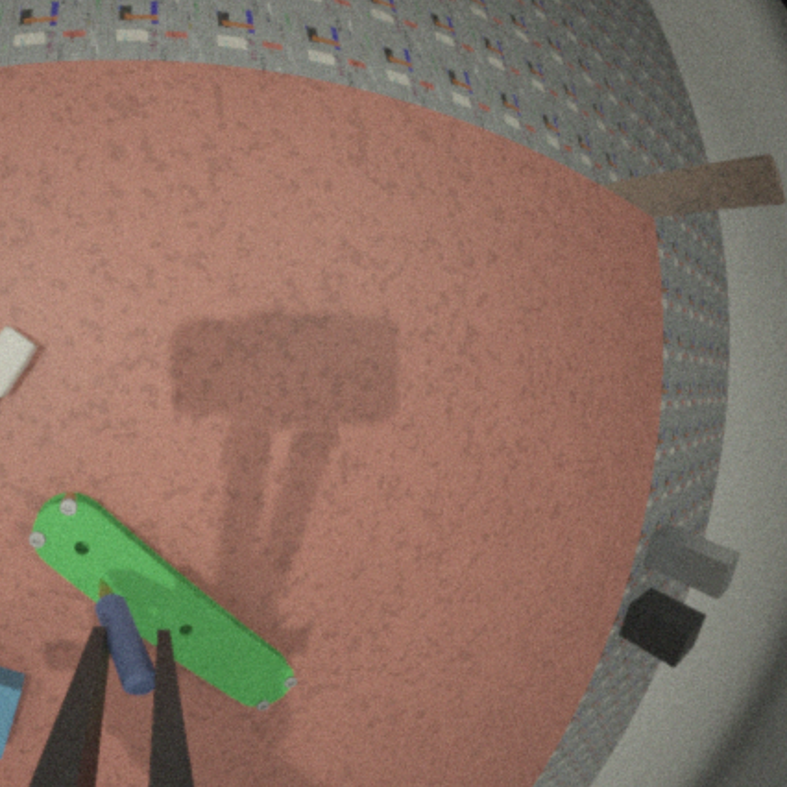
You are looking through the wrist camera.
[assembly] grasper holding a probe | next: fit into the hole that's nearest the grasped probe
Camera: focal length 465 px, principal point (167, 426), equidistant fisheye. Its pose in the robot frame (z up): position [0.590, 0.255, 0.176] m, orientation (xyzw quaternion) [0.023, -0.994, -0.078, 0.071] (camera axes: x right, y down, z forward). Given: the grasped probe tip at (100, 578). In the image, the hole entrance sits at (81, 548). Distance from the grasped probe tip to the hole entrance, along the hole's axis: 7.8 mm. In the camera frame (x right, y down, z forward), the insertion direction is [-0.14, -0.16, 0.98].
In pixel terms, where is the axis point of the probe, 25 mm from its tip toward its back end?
(118, 627)
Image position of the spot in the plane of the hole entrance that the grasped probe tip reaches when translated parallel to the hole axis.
(100, 568)
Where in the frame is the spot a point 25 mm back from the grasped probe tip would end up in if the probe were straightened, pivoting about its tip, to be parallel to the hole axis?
(101, 616)
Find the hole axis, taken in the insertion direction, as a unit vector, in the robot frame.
[0.00, 0.00, -1.00]
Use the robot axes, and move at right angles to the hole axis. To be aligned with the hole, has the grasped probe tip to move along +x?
Yes
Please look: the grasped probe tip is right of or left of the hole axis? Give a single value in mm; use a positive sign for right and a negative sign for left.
7
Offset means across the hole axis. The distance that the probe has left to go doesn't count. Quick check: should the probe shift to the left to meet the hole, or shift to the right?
It should shift to the left.
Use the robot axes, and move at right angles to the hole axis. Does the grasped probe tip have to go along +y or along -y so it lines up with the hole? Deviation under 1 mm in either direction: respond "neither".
-y
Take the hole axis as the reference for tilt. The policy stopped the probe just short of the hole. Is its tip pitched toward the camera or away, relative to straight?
Its tip is pitched toward the camera.
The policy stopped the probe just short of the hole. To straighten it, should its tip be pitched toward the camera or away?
Its tip should be pitched away from the camera.
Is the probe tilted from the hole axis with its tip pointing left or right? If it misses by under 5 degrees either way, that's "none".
Left
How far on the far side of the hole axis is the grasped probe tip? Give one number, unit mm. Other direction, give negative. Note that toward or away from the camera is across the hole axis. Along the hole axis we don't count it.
8
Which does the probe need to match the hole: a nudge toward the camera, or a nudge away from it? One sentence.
It needs a nudge toward the camera.
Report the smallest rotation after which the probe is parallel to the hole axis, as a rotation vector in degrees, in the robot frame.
[11, 13, 0]
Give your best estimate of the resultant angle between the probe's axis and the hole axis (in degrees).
17.1
